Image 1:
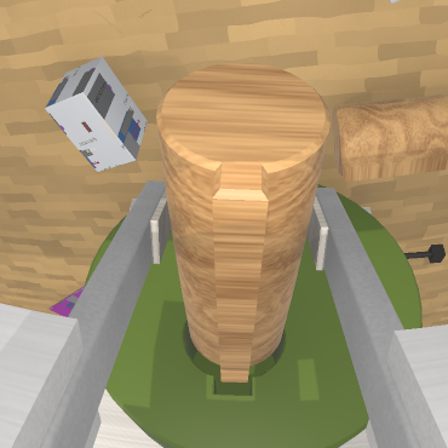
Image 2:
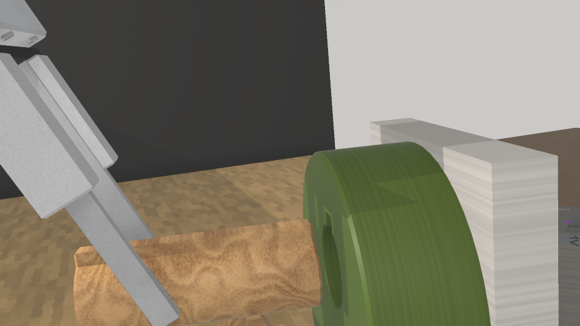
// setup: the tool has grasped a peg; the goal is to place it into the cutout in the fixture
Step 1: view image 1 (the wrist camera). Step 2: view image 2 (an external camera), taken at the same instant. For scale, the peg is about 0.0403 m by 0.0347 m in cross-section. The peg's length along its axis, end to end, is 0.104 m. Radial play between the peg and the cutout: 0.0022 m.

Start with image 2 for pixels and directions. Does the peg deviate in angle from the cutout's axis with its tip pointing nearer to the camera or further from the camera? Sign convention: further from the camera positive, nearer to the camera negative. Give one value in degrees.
0
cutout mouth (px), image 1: (234, 334)
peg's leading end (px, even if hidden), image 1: (236, 326)
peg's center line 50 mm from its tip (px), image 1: (238, 257)
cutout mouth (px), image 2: (331, 266)
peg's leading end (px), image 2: (314, 268)
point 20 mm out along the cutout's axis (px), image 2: (289, 272)
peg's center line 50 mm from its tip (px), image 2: (206, 283)
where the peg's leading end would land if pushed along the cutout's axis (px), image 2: (331, 265)
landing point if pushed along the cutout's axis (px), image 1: (235, 334)
